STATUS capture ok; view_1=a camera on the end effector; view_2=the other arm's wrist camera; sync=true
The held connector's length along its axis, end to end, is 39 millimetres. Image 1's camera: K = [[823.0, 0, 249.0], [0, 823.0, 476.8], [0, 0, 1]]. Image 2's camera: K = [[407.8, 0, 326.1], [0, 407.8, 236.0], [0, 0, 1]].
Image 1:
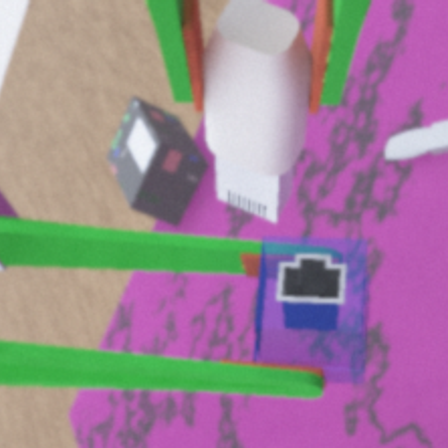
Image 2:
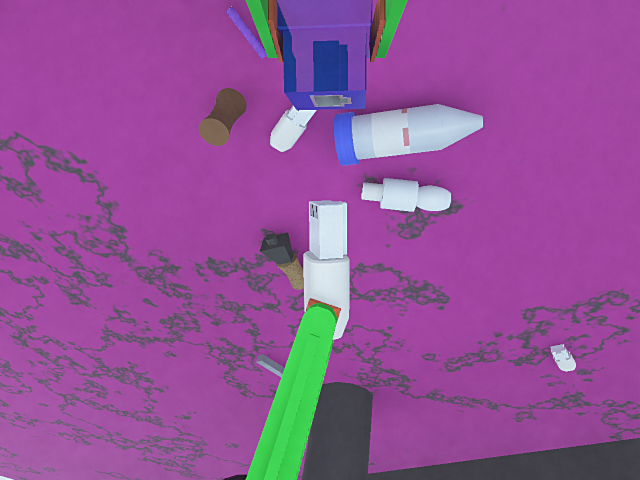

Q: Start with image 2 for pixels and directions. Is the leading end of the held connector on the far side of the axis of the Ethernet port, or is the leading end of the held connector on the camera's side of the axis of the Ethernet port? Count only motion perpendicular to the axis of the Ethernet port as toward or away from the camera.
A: camera's side

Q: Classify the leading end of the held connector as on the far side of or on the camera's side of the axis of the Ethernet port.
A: camera's side

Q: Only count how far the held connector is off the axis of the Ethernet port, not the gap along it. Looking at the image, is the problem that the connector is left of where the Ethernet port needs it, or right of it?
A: It's left of it.

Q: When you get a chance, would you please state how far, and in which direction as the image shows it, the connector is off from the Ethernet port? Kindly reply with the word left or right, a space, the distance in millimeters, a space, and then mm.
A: left 1.0 mm

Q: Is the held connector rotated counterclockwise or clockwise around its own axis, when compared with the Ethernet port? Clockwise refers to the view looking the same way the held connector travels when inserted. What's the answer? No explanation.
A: clockwise

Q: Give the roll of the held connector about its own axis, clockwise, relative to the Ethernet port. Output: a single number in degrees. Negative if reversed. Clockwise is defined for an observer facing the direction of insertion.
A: 20.5

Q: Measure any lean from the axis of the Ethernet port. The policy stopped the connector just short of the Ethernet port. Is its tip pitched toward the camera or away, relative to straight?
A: Its tip is pitched toward the camera.

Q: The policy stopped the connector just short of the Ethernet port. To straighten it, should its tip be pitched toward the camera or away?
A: Its tip should be pitched away from the camera.

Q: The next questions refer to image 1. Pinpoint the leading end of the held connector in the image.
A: (254, 196)

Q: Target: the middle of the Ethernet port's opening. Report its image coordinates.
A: (311, 282)

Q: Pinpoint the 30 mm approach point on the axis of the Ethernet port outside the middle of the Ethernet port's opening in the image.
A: (309, 196)

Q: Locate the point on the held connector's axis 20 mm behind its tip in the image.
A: (256, 120)

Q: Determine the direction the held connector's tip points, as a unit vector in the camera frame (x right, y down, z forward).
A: [-0.01, 0.28, 0.96]

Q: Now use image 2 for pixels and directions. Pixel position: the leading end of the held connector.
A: (325, 202)

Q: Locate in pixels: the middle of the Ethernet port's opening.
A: (328, 101)

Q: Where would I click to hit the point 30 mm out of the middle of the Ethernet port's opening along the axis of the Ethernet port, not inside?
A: (328, 202)

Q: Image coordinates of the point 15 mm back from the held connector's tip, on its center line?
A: (325, 254)

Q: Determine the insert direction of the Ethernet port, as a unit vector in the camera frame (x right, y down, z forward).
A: [-0.01, -1.00, -0.09]

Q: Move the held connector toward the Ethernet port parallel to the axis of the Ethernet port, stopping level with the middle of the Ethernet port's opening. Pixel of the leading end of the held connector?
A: (324, 92)

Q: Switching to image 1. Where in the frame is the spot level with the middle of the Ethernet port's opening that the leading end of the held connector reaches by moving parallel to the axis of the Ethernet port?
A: (265, 281)

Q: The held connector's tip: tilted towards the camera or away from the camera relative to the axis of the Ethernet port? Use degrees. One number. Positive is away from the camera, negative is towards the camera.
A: 1.1

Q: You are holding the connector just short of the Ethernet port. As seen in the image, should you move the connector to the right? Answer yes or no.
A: Yes

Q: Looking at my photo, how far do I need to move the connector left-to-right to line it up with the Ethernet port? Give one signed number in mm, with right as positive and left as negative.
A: +9.9 mm
